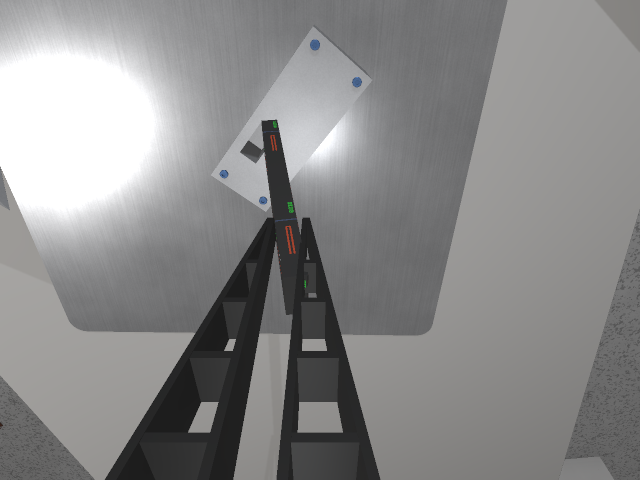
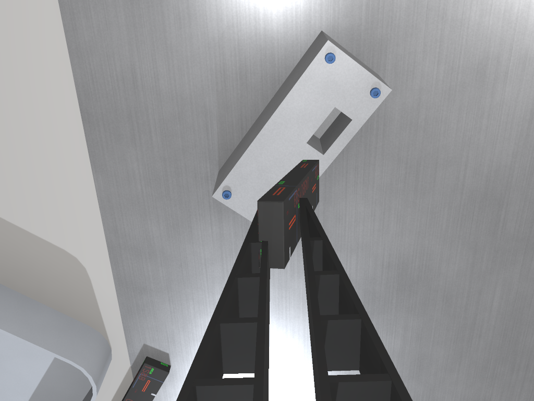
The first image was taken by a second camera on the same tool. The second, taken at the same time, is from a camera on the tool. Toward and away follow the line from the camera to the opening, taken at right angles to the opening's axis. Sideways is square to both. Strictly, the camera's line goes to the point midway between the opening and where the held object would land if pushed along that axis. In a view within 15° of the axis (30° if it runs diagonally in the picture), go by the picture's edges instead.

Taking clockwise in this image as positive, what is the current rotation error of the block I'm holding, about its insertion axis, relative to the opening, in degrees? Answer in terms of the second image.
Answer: -39°
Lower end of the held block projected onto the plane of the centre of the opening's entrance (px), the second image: (306, 155)
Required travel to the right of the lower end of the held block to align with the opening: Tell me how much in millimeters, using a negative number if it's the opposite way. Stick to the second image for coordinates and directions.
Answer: +12.9
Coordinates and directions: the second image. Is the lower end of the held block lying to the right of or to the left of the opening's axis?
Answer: Left
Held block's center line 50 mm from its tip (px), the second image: (293, 205)
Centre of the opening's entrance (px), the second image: (329, 131)
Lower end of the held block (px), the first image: (270, 138)
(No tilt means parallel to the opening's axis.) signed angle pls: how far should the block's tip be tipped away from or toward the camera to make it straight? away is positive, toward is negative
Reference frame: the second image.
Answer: -16°
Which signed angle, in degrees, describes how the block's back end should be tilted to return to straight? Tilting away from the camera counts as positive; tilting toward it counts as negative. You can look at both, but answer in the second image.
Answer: +16°
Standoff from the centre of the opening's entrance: 31.1 mm
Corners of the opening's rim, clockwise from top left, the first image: (262, 120), (278, 133), (255, 163), (239, 152)
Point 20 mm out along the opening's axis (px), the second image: (333, 145)
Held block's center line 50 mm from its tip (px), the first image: (282, 210)
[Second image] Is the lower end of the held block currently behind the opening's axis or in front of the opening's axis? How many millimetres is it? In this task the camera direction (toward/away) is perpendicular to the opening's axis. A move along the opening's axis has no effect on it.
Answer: Behind, 9.0 mm
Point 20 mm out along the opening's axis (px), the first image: (253, 154)
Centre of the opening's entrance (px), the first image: (258, 142)
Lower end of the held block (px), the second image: (311, 180)
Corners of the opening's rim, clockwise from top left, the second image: (335, 107), (352, 119), (323, 155), (306, 143)
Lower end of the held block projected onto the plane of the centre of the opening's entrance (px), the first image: (277, 121)
